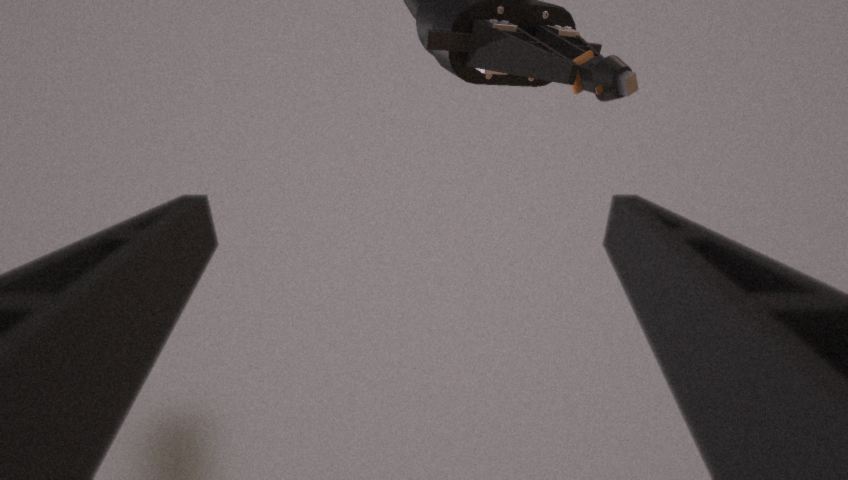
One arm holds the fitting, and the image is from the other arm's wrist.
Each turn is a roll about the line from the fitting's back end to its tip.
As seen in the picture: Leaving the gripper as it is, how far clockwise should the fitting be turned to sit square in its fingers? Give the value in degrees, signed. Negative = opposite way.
+30.8
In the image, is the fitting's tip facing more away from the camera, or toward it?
Toward
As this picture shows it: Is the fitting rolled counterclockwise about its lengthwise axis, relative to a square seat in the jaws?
Yes
